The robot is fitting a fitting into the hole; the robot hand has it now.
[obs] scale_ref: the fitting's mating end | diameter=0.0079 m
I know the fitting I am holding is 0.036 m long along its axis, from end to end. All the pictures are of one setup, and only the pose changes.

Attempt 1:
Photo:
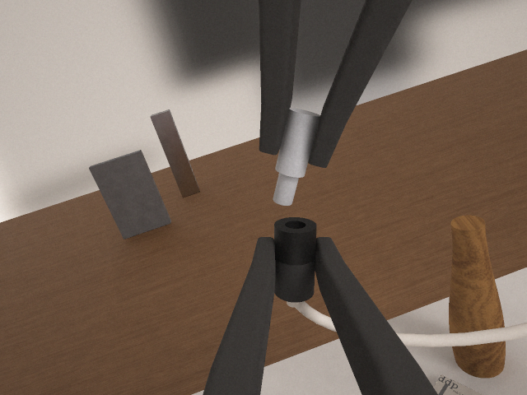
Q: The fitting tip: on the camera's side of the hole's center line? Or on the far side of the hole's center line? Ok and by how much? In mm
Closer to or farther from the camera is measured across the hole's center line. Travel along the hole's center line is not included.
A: far side, 0.4 mm

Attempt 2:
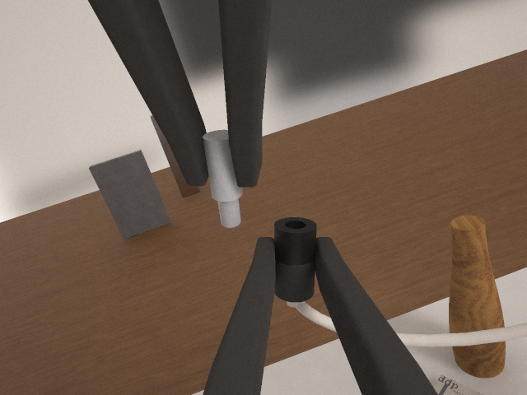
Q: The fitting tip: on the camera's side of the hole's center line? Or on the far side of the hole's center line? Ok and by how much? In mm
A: camera's side, 3.3 mm

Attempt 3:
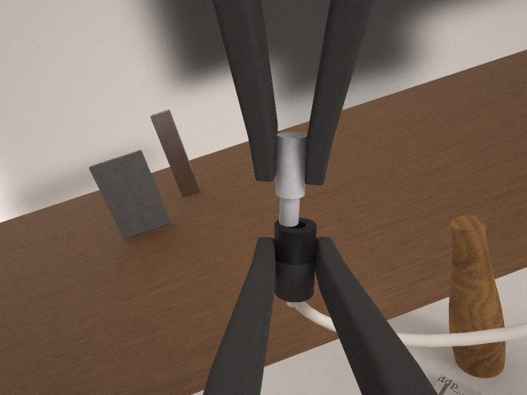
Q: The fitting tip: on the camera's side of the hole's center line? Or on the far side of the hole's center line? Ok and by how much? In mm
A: far side, 1.0 mm

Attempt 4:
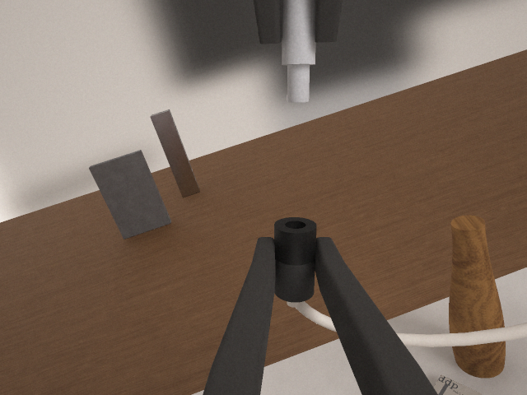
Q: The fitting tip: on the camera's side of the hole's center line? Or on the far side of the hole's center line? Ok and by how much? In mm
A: far side, 0.2 mm

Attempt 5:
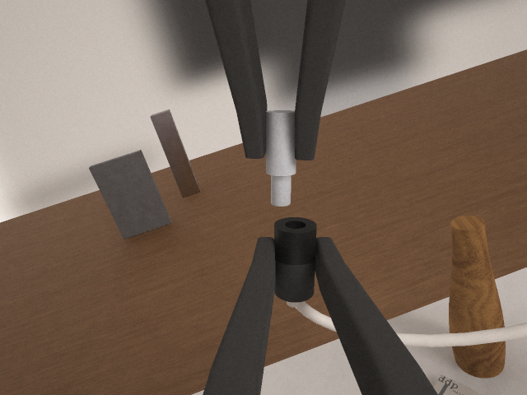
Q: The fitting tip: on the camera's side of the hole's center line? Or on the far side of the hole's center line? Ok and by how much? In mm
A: far side, 0.8 mm

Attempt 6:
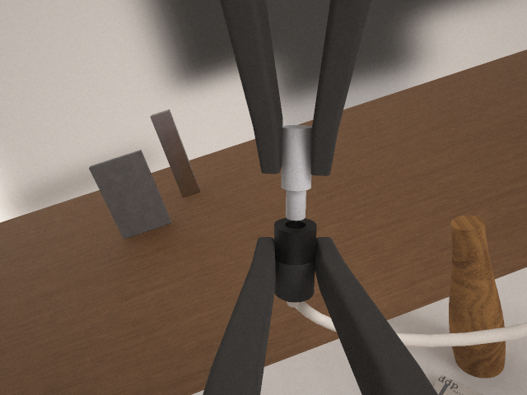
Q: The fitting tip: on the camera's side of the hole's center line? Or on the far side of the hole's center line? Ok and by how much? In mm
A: 0.0 mm
